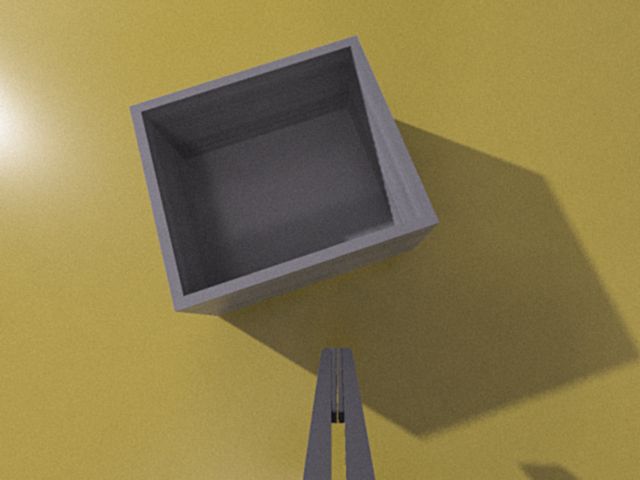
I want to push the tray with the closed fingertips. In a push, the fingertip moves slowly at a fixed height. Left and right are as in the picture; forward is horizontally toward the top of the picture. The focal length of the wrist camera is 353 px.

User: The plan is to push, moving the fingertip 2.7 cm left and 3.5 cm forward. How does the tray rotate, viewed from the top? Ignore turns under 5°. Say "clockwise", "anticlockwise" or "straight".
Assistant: clockwise
